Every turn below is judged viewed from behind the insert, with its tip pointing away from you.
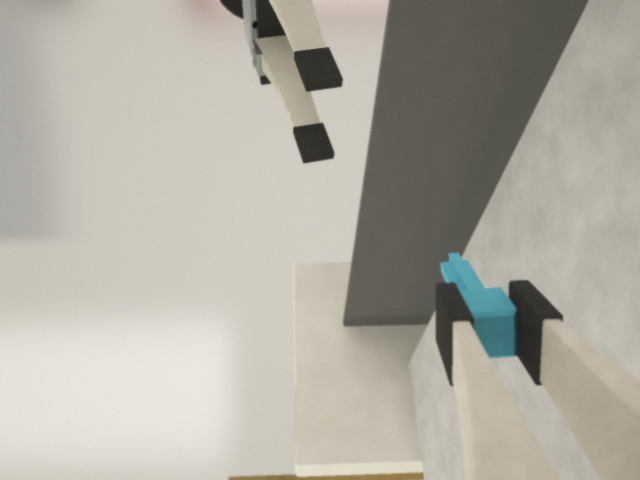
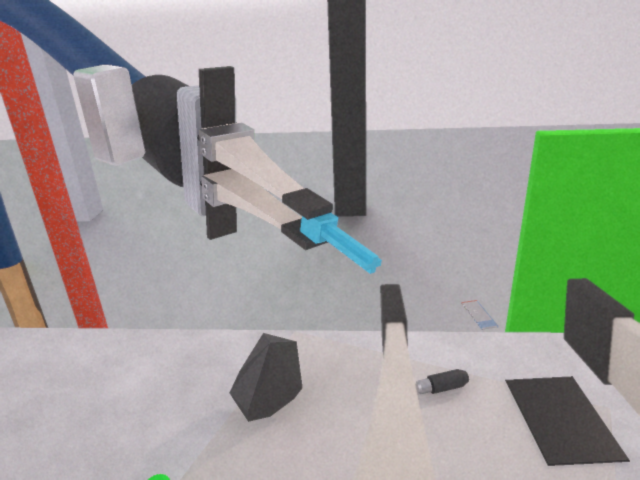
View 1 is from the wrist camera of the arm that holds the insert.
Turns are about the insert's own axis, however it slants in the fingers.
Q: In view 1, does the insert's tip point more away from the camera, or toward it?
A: away
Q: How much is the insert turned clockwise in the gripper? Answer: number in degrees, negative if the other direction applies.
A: -3.4
